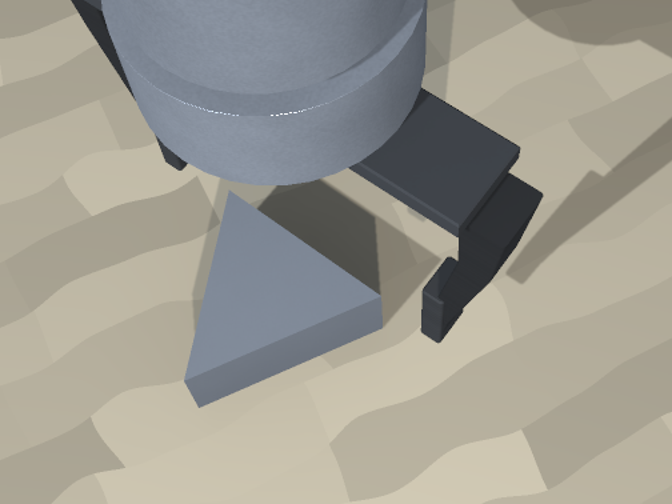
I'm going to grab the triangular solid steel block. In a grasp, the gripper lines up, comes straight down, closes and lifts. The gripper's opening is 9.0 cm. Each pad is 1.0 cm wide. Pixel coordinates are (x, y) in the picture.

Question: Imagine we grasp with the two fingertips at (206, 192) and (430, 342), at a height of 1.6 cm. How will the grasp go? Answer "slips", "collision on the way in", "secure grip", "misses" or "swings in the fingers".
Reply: secure grip
